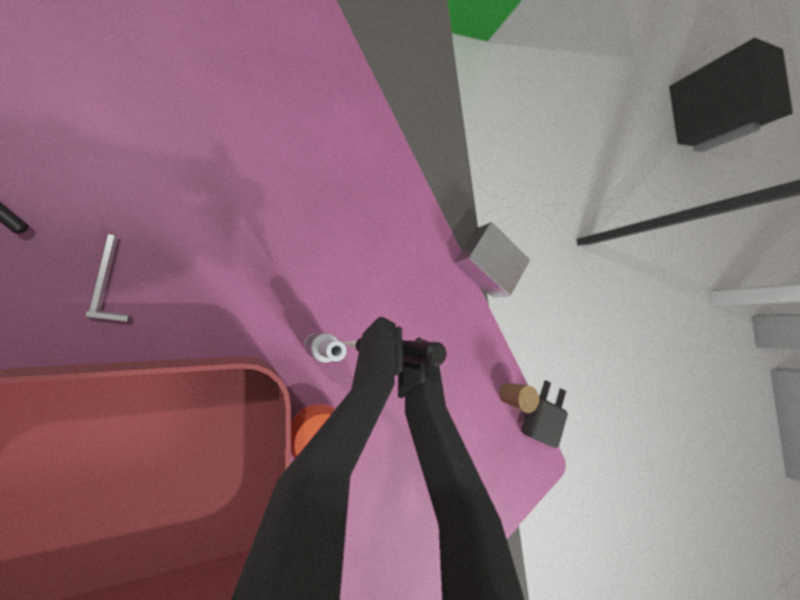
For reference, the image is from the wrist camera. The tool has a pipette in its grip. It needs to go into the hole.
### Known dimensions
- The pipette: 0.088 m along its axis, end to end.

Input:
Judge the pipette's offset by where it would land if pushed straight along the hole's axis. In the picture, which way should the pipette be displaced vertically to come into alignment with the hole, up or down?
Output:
Down
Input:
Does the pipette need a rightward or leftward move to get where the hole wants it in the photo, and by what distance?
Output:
Leftward, 1.3 mm
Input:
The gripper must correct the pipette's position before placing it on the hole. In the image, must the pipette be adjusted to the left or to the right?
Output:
To the left
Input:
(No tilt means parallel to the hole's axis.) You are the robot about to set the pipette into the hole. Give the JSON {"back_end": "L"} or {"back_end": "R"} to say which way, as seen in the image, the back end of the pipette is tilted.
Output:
{"back_end": "R"}
